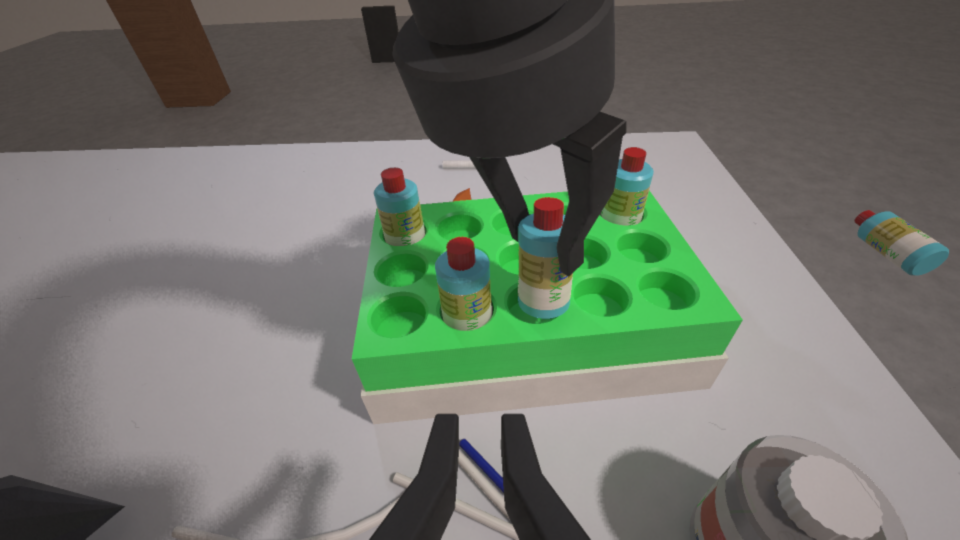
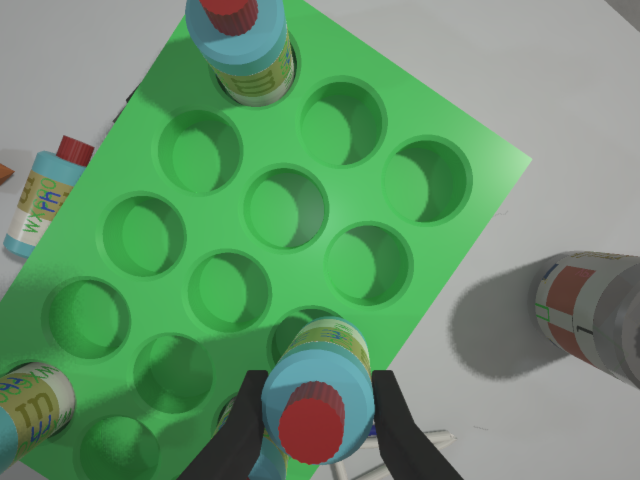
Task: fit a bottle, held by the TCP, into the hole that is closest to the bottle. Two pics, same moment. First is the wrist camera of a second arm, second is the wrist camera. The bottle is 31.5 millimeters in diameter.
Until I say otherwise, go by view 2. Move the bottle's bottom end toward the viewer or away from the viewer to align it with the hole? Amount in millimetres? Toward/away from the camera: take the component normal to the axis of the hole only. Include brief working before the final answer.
View 2: leading end at (330, 353), hole at (311, 349)
View 1: leading end at (543, 303), hole at (534, 300)
Let g be the gap along the axis, d the offset away from view 2's camera, and s the offset to the right in view 2
s ≈ 8.1 mm
In view 2 it looks 0.7 mm out along the axis: 0.32 g + 0.94 d - 0.07 s = 0.7
In view 1 it looks -1.5 mm out along the axis: 0.68 g - 0.54 d - 0.49 s = -1.5
Solving: g = 3.7 mm, d = 0.1 mm
So: Toward, 0.1 mm

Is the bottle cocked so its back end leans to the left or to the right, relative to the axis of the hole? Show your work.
Leading end at (330, 353)
50 mm back along its center line: (318, 400)
If it were straight, that would be at (335, 413)
The difference has a component of 16.8 px to the left
At about 3.48 px/mm, that's 16.8 / 3.48 = 4.8 mm
Its back end leans asin(4.8 / 50) = 6° that way, so its leading end points to the right
So: Left

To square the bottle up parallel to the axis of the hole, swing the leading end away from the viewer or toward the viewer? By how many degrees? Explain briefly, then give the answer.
Leading end at (330, 353)
50 mm back along its center line: (318, 400)
If it were straight, that would be at (335, 413)
The difference has a component of 12.5 px toward the viewer
At about 3.41 px/mm, that's 12.5 / 3.41 = 3.7 mm
Its back end leans asin(3.7 / 50) = 4° that way, so its leading end points away from the viewer
So: Toward, 4°

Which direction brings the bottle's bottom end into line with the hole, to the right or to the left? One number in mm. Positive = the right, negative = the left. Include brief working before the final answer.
Leading end at (330, 353), hole at (311, 349)
Gap along the axis ≈ 3.7 mm
Pushed straight in, it lands at (330, 350)
Its miss has a component of 18.9 px to the right
Scale that way ≈ 2.33 px/mm
Offset = 18.9 / 2.33 = 8.1 mm
So: -8.1
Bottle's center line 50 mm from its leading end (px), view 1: (547, 234)
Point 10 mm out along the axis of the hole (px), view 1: (534, 289)
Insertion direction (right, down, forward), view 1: [0.04, 0.73, 0.68]
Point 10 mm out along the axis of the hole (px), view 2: (310, 358)
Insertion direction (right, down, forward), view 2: [0.00, -0.05, 1.00]
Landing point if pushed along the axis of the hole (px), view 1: (543, 307)

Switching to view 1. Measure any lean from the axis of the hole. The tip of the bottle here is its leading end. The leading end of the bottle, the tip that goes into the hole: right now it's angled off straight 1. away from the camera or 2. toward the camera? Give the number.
2

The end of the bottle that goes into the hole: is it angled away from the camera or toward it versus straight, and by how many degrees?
Toward the camera, 7°

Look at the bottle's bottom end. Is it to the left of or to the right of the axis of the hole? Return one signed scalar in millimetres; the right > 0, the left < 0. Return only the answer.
6.0

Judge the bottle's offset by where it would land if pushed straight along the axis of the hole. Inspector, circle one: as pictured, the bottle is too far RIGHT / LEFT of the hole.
Right
